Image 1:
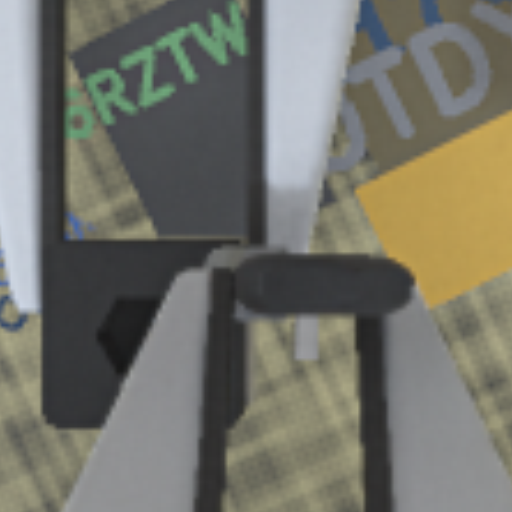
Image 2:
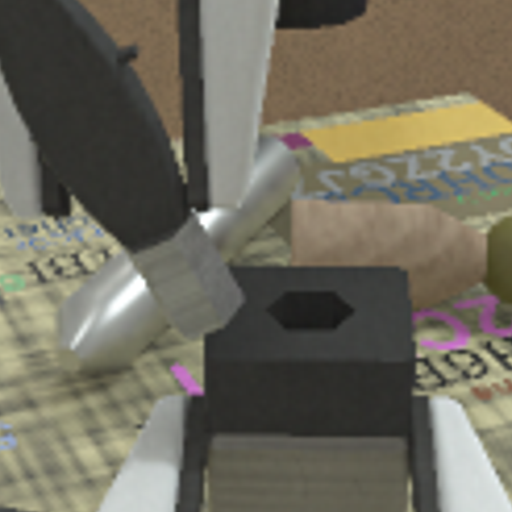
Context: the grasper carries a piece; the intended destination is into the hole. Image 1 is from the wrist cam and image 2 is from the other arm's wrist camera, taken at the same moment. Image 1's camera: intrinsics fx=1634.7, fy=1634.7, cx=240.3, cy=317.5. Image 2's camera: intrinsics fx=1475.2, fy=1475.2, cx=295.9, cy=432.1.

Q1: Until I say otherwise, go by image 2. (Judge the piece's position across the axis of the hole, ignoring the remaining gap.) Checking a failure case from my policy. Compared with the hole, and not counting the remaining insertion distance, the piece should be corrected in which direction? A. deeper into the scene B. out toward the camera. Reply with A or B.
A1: A
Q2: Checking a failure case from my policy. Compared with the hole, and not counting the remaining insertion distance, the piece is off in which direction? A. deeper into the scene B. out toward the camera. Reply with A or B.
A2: B
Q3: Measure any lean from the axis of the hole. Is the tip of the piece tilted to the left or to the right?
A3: The tip is tilted to the right.
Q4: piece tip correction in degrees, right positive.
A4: -26
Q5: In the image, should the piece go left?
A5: No
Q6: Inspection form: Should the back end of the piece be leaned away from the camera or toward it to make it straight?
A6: The back end should be leaned 2° away from the camera.
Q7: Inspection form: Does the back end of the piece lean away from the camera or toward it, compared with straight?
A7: The back end leans 2° toward the camera.
